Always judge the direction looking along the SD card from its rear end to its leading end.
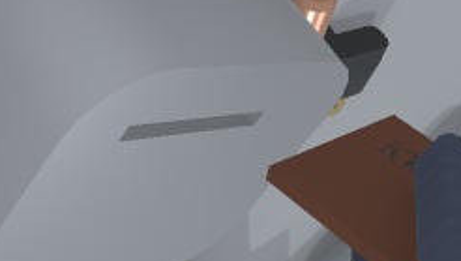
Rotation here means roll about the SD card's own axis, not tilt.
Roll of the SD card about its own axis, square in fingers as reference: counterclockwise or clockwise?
Counterclockwise
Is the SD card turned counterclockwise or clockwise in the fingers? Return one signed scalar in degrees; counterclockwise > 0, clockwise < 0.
13
